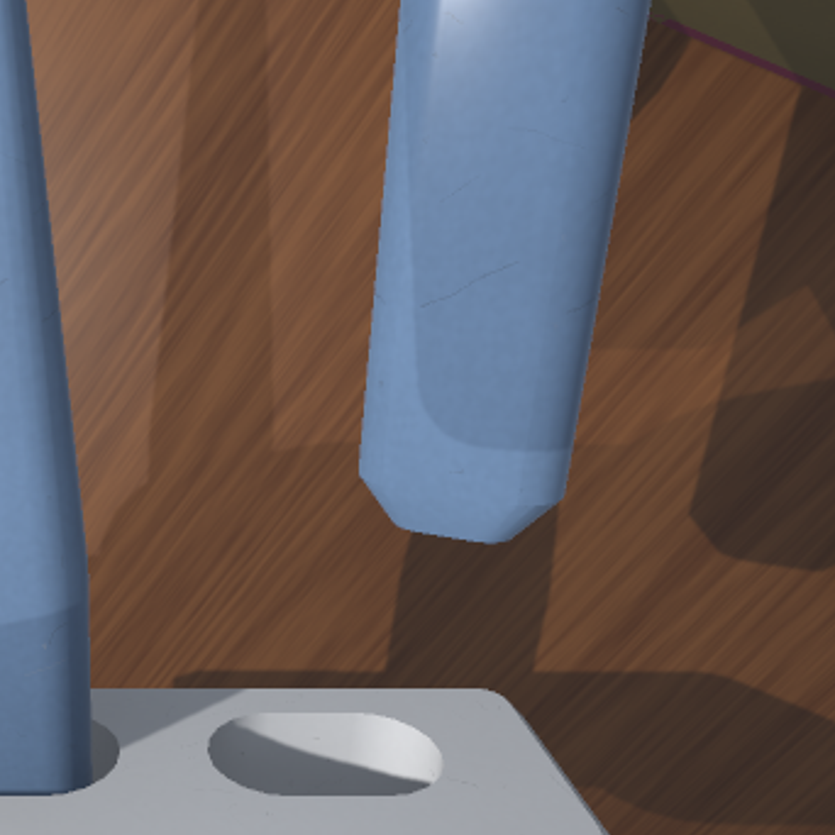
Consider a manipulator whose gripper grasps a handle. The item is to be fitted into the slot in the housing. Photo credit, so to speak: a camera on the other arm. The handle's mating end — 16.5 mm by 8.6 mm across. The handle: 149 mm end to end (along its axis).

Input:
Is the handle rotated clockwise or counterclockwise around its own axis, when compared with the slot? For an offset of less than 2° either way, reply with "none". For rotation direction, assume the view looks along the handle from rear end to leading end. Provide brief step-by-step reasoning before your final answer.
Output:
Across its leading end, its midline runs from (394, 517) to (512, 537)
Matched to the slot, that would run from (393, 527) to (509, 527)
So it's rolled about 29° clockwise
Final answer: clockwise
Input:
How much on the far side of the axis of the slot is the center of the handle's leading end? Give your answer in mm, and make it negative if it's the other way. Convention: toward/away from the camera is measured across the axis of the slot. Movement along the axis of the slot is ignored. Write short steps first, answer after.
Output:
Leading end at (451, 527), slot at (323, 751)
Gap along the axis ≈ 22.2 mm
Pushed straight in, it lands at (422, 750)
Its miss has a component of 16.1 px away from the camera
Scale that way ≈ 5.78 px/mm
Offset = 16.1 / 5.78 = 2.8 mm
Final answer: 2.8
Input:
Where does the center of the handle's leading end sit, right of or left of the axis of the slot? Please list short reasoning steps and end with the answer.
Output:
Leading end at (451, 527), slot at (323, 751)
Gap along the axis ≈ 22.2 mm
Pushed straight in, it lands at (422, 750)
Its miss has a component of 97.6 px right
Scale that way ≈ 11.08 px/mm
Offset = 97.6 / 11.08 = 8.8 mm
Final answer: right
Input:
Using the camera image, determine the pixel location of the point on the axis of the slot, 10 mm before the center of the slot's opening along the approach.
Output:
(332, 656)
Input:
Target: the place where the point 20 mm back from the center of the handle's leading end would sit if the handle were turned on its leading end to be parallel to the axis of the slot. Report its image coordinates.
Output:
(483, 283)
